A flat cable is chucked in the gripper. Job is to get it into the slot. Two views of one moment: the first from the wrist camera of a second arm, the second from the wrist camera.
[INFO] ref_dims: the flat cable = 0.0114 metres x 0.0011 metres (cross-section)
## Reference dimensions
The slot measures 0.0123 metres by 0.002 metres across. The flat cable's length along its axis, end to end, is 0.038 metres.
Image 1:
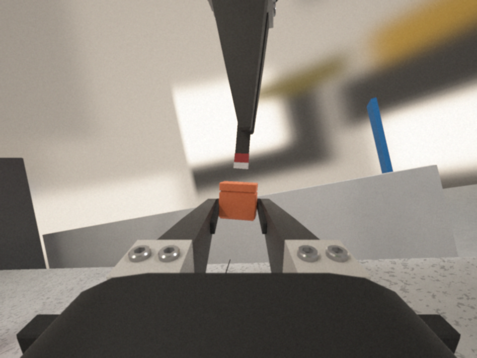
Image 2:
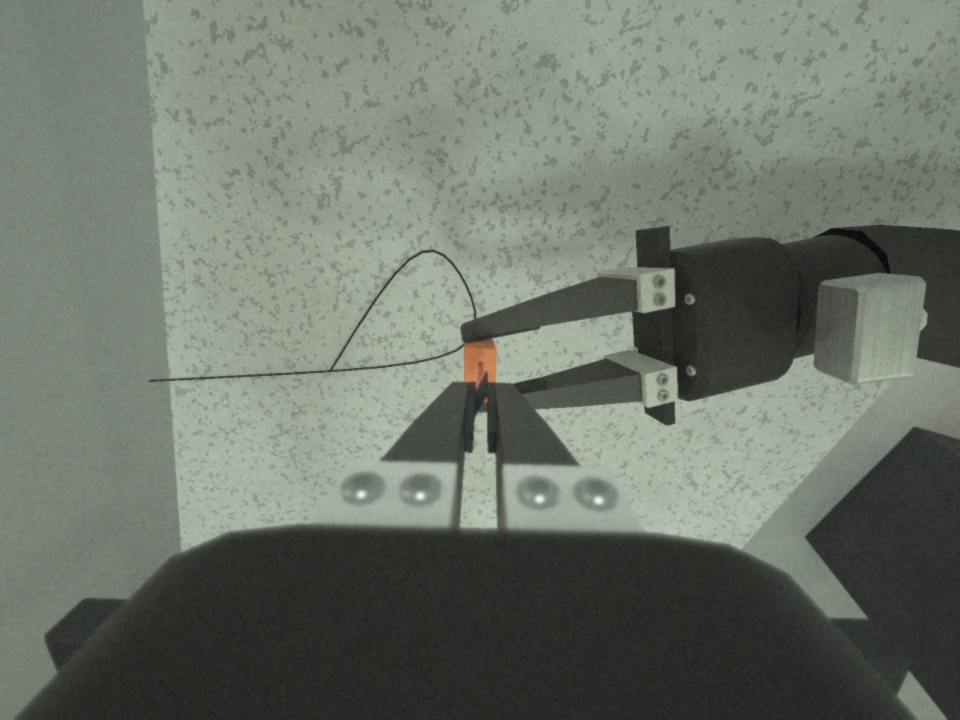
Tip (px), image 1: [240, 168]
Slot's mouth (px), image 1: [239, 182]
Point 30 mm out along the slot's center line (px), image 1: [240, 137]
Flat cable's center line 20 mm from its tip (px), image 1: [243, 138]
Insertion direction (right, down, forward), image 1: [-0.03, 1.00, 0.07]
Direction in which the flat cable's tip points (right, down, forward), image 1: [-0.08, 1.00, 0.04]
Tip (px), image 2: [480, 381]
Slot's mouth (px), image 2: [480, 376]
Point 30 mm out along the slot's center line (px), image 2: [482, 398]
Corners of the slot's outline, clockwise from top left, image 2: [478, 362], [482, 362], [482, 389], [477, 389]
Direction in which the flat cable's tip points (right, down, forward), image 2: [0.01, -0.19, 0.98]
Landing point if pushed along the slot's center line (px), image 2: [479, 374]
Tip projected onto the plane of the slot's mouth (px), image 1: [240, 182]
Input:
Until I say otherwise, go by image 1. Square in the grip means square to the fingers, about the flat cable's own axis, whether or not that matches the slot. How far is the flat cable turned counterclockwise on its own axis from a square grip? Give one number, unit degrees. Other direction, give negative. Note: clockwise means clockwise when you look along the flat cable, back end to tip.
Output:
-27
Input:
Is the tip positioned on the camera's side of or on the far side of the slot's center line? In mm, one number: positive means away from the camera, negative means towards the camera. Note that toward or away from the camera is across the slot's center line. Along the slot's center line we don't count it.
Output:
0
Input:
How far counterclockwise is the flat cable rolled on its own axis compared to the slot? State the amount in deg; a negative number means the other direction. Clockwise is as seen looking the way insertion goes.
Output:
-28
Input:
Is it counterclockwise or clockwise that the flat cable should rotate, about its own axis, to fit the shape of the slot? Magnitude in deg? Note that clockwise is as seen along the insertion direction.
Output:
Counterclockwise, 28 degrees
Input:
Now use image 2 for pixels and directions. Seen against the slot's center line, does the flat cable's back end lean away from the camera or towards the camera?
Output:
Towards
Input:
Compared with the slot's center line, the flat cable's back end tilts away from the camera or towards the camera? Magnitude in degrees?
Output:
Towards, 3 degrees
